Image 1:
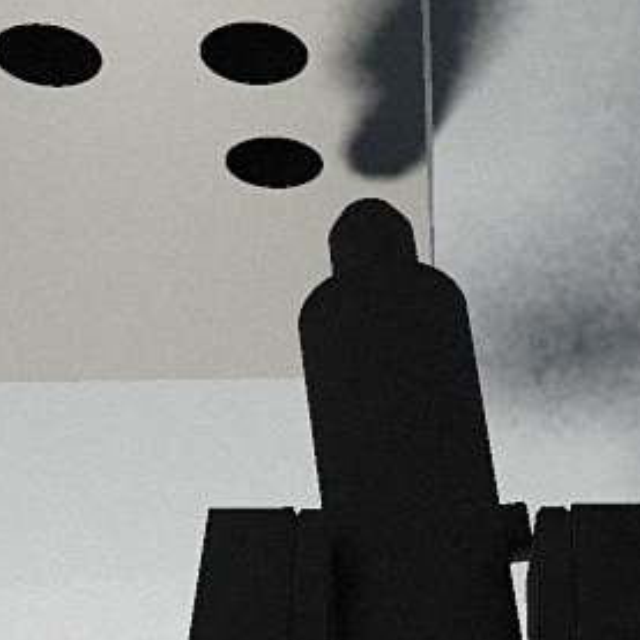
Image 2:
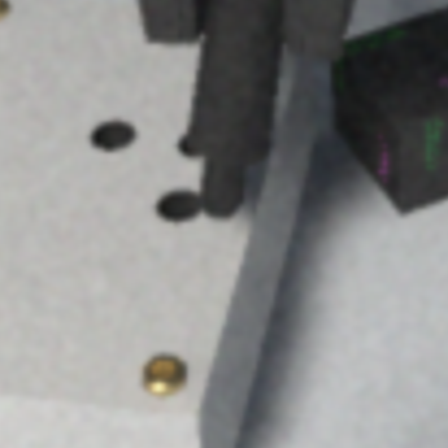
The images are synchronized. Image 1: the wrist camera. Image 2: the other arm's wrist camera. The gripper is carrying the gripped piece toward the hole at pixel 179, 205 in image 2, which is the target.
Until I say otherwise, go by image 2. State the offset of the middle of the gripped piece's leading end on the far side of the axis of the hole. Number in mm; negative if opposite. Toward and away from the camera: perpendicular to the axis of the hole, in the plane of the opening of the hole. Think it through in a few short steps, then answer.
Image 2: tip at (218, 212), hole at (179, 205)
Image 1: tip at (368, 219), hole at (274, 163)
Let g be the gap along the axis, d the offset away from image 2's camera, and s the offset to the right in image 2
s ≈ 5.4 mm
In image 2 it looks -1.6 mm out along the axis: 0.73 g + 0.68 d - 0.01 s = -1.6
In image 1 it looks 3.8 mm out along the axis: 0.85 g - 0.48 d - 0.21 s = 3.8
Solving: g = 2.8 mm, d = -5.3 mm
Final answer: -5.3
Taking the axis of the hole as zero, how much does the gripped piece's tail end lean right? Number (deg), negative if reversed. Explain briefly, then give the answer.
Tip at (218, 212)
30 mm back along its center line: (246, 16)
If it were straight, that would be at (203, 45)
The difference has a component of 46.7 px right
At about 7.6 px/mm, that's 46.7 / 7.6 = 6.1 mm
Its tail end leans asin(6.1 / 30) = 12° that way, so its tip points left
Final answer: 12
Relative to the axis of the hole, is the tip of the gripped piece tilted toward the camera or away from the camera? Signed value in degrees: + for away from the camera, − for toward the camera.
-14
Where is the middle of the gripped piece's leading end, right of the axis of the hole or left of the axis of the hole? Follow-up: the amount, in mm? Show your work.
Tip at (218, 212), hole at (179, 205)
Gap along the axis ≈ 2.8 mm
Pushed straight in, it lands at (219, 227)
Its miss has a component of 38.0 px right
Scale that way ≈ 7.06 px/mm
Offset = 38.0 / 7.06 = 5.4 mm
Final answer: 5.4 mm right
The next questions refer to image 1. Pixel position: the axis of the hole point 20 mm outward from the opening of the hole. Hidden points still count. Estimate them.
(262, 416)
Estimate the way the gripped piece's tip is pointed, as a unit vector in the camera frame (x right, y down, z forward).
[-0.15, -0.69, 0.71]
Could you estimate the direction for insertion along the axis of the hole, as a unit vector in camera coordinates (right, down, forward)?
[-0.02, -0.88, 0.48]
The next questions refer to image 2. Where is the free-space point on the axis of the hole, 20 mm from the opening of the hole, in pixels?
(168, 99)
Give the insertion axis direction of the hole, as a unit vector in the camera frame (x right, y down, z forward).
[0.02, 0.79, 0.61]
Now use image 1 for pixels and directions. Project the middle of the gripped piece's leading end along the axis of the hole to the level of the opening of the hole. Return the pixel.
(368, 187)
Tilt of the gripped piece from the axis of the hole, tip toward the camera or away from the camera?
Away
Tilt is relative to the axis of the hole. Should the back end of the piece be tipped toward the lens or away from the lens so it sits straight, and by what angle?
Away from the lens, 18°
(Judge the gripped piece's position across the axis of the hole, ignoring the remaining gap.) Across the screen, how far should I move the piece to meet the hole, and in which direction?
7.0 mm to the left
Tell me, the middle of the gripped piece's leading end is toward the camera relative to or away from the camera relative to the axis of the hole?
Away
